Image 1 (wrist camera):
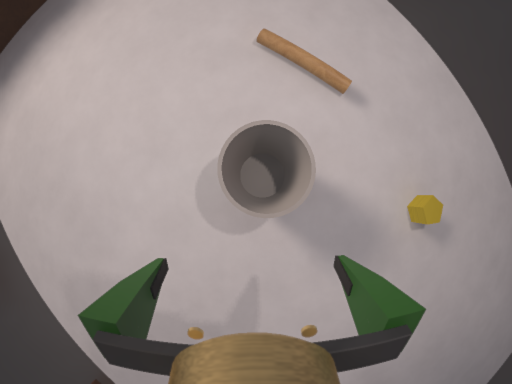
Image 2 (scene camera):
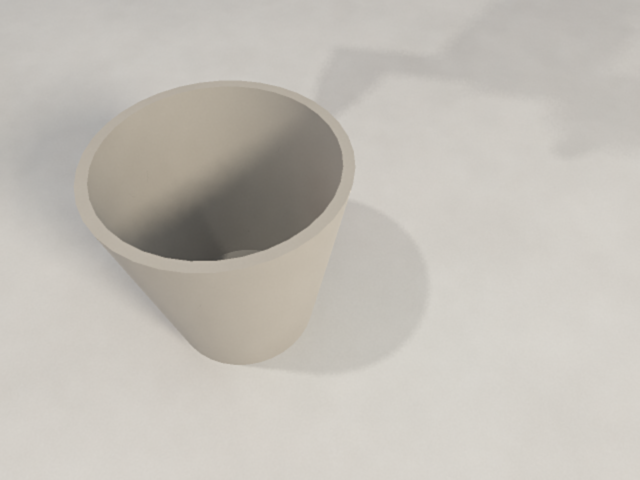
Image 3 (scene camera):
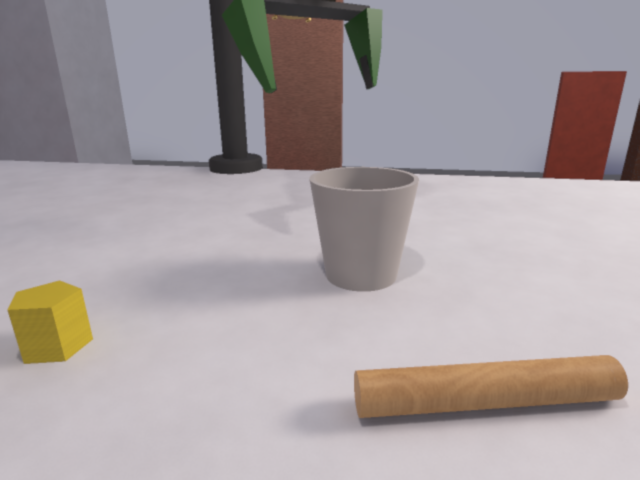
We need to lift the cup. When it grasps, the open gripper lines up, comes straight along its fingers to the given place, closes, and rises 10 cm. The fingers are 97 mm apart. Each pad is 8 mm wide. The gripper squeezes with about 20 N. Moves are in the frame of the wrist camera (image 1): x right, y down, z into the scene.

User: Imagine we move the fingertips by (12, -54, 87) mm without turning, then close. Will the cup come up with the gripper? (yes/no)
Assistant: yes
